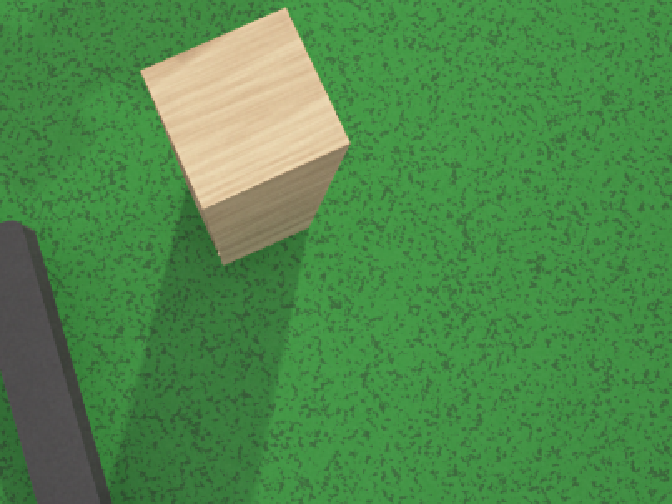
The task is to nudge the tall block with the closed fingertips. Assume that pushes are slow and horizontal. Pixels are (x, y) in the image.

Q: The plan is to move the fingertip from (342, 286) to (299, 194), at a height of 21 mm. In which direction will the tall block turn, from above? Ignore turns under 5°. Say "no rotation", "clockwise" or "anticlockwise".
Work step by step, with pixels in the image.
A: In the image, it goes mostly up.
The center of mass is at (246, 169). Projected to the push's height, it's at (247, 194).
The push's line passes right of the center of mass.
Pushing up, right of the center of mass, turns it counterclockwise.
Answer: anticlockwise
